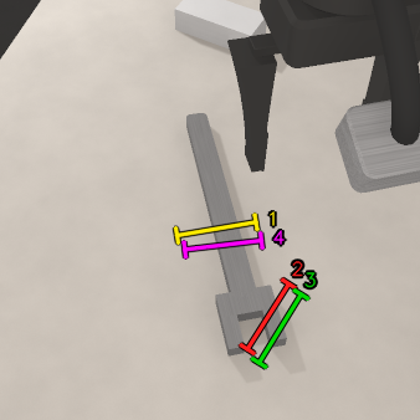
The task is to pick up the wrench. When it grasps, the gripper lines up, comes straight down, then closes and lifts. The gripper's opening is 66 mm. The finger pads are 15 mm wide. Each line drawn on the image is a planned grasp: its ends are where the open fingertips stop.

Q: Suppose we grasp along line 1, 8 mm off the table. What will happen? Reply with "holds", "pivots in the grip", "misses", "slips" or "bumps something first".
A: holds
